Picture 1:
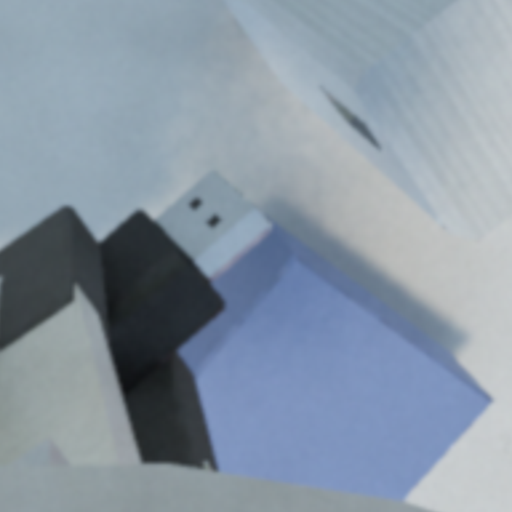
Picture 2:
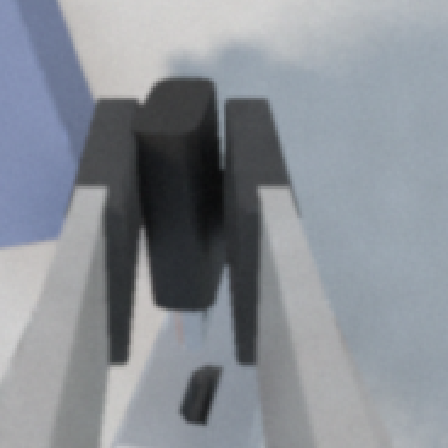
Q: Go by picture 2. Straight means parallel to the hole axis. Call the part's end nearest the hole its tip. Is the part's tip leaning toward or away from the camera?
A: It's leaning away from the camera.
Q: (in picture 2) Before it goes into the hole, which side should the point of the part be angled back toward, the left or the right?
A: It should be angled back toward the left.
